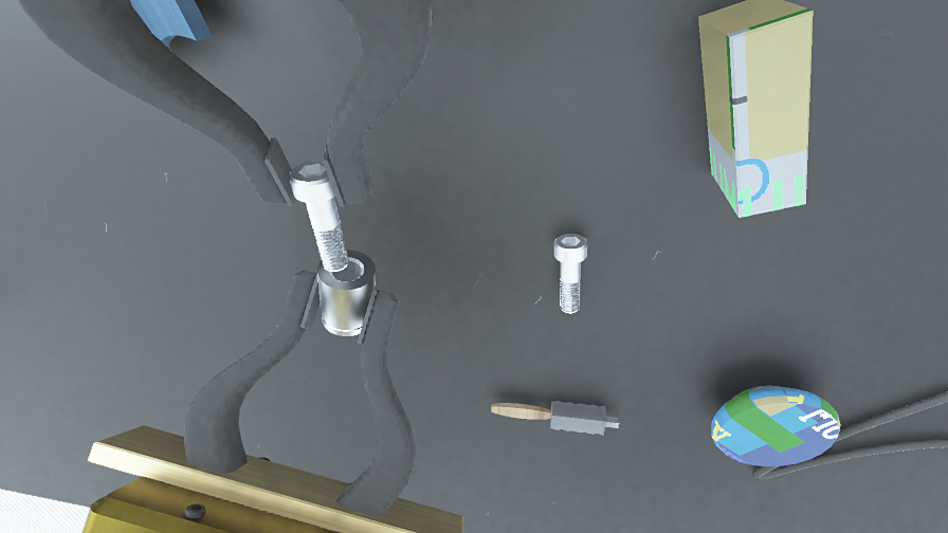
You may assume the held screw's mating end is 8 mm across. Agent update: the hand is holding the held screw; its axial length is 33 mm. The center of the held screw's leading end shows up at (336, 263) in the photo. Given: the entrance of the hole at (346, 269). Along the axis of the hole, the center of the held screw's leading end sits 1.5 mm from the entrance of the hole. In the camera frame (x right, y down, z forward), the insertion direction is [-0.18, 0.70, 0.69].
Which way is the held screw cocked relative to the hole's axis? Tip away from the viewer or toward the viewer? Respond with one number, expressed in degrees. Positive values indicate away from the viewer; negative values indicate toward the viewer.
-4
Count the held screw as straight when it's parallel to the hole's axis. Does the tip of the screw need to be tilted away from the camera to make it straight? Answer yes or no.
yes
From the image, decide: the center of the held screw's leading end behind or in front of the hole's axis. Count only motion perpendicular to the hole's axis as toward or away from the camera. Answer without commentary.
Behind
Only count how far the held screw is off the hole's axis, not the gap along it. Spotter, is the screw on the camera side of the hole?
No
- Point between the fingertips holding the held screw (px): (319, 196)
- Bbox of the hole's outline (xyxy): [331, 258, 361, 279]
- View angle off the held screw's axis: 50°
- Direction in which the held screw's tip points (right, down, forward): [-0.02, 0.74, 0.68]
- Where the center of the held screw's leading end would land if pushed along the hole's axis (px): (336, 267)
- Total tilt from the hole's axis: 10°
